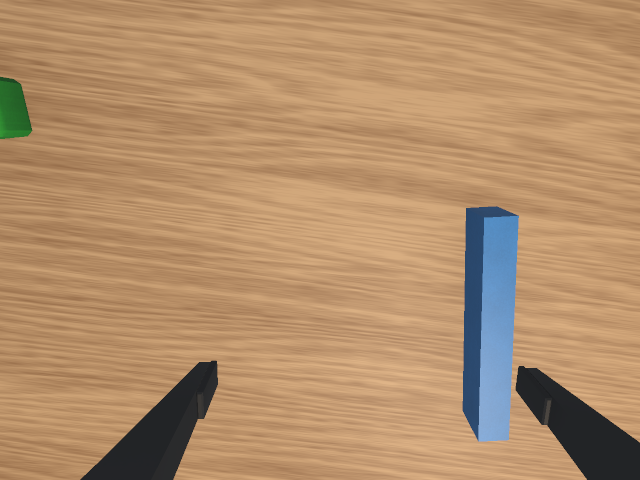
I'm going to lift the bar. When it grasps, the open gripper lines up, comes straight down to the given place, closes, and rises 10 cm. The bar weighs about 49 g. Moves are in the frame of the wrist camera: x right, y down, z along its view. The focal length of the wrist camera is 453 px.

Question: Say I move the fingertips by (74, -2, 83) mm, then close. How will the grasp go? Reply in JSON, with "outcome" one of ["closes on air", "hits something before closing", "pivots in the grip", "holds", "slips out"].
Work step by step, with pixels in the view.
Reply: Open fingertips: (396, 322) and (590, 325)
Their height above the table: 18 mm
Way in: clear.
The fingers overlap it by 9 mm from their tips.
Width at the pads: 16 mm
Once gripped, the pads press on it head-on.
Weight: about 49 g
Center of mass: (487, 324), 2 mm horizontally from the middle of where it's gripped
The pads can hold that.
Answer: {"outcome": "holds"}

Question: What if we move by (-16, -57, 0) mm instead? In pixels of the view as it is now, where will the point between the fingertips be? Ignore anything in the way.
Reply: (319, 205)

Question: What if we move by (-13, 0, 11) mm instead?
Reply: (326, 366)

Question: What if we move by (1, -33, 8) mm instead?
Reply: (366, 276)

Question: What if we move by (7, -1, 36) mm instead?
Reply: (376, 347)
